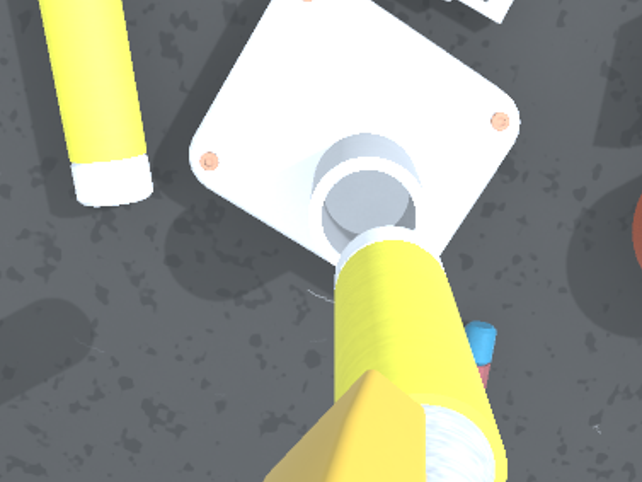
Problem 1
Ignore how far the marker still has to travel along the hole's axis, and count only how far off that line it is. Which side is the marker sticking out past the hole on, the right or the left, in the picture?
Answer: right
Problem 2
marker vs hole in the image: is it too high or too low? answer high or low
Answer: high
